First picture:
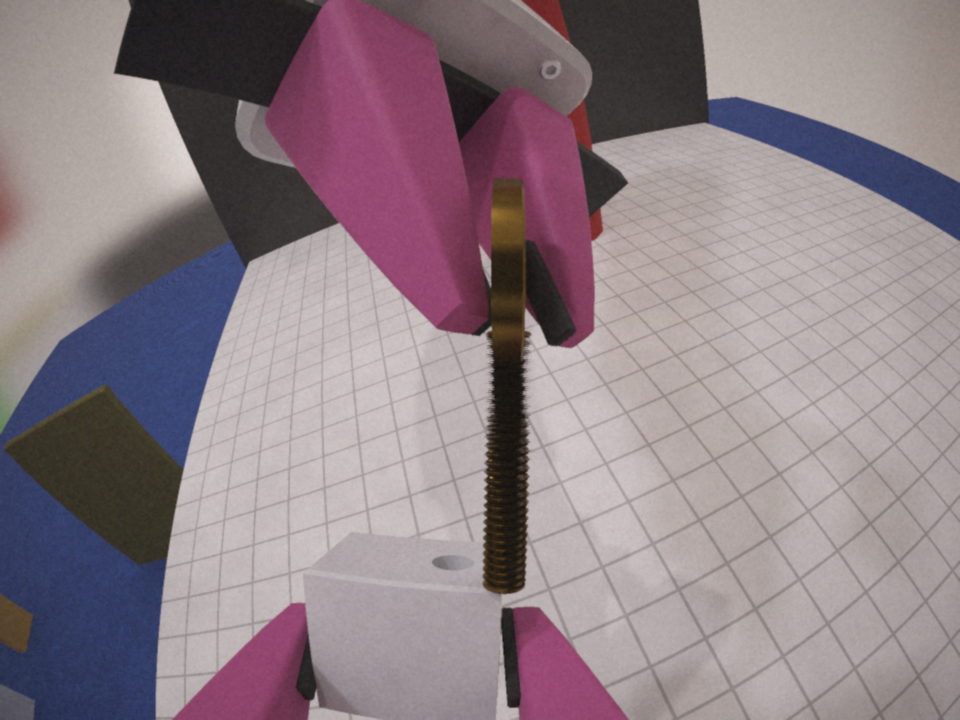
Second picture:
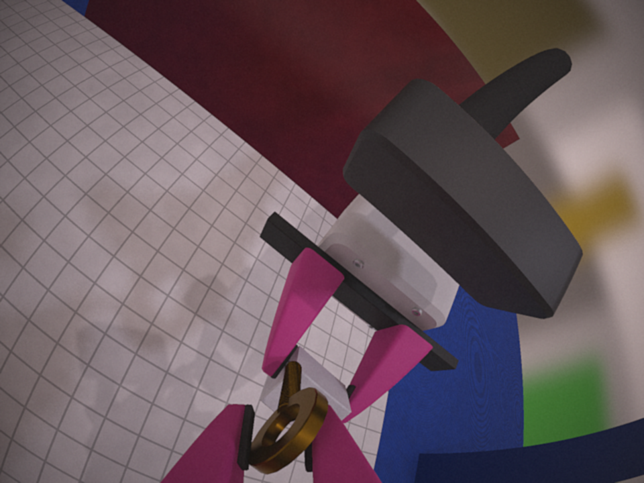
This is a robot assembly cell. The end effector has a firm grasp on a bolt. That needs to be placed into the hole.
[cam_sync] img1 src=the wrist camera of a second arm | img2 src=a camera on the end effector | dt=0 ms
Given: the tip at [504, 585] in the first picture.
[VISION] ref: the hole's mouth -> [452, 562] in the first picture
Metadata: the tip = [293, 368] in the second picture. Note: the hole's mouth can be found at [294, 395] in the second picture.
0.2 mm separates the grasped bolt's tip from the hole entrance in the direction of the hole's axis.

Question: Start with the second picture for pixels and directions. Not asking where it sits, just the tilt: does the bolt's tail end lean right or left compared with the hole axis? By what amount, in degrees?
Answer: right, 1 degree
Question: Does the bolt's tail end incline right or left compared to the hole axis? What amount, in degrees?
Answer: right, 1 degree
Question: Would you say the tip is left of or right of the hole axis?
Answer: left
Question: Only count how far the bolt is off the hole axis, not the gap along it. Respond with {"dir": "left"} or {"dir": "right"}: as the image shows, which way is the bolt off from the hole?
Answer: {"dir": "left"}
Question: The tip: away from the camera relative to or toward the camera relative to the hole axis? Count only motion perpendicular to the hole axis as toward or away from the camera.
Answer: toward
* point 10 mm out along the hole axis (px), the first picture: [453, 501]
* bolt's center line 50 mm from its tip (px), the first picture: [509, 213]
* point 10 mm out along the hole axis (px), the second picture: [292, 408]
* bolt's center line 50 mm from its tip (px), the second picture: [283, 448]
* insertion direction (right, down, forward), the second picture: [-0.02, 0.03, 1.00]
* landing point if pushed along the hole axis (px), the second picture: [293, 367]
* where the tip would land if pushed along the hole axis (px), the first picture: [503, 587]
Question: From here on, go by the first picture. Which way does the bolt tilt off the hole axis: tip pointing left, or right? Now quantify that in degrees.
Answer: right, 1 degree
